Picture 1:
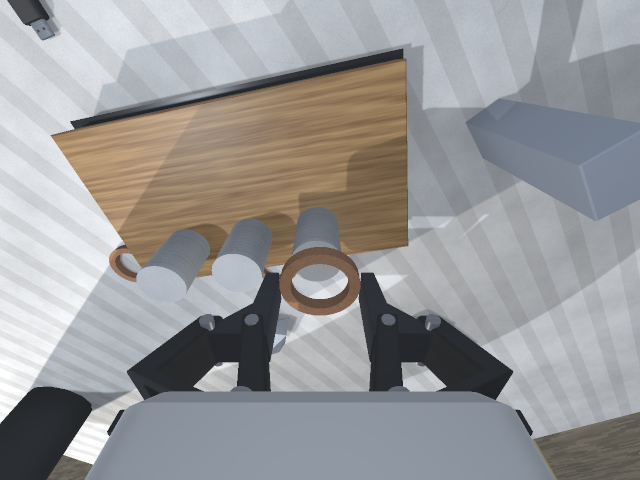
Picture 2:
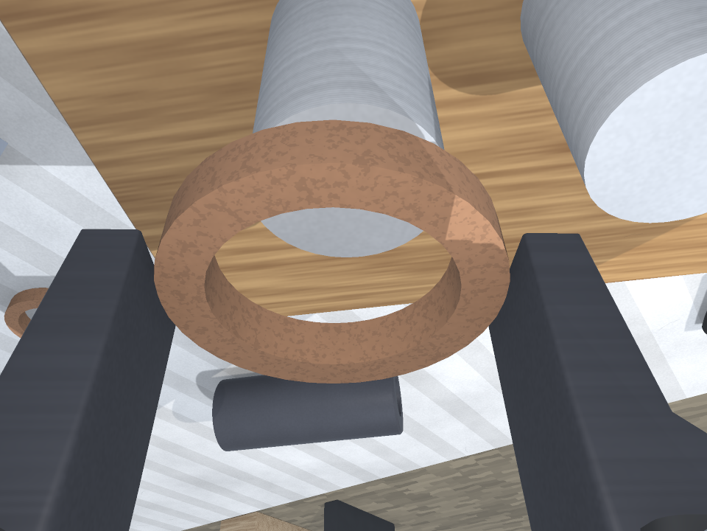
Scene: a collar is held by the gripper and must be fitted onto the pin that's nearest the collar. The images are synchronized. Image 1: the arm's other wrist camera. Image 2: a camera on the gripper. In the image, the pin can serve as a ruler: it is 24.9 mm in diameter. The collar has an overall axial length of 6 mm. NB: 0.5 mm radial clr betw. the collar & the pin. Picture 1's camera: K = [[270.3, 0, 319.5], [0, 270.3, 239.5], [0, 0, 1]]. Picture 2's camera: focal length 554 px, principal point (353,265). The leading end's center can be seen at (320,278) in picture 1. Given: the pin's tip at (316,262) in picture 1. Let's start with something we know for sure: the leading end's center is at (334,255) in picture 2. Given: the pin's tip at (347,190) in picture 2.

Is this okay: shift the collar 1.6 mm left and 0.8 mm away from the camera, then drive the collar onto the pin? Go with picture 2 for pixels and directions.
No. That move goes the wrong way. Move the collar 1.6 mm right and 0.8 mm away from the camera. Then slide it straight on.
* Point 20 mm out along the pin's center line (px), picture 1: (316,290)
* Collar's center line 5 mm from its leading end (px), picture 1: (320,286)
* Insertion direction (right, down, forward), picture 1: [0.00, -0.54, 0.84]
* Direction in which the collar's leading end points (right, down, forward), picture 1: [0.00, -0.54, 0.84]
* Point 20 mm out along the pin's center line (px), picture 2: (349,326)
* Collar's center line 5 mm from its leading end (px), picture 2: (333,292)
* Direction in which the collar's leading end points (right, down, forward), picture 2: [-0.02, -0.76, 0.65]
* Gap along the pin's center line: 11.3 mm
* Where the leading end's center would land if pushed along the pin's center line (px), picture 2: (334,186)
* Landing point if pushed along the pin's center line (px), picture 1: (320,263)
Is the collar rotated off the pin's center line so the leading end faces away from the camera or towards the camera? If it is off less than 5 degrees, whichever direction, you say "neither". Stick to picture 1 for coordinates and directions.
neither
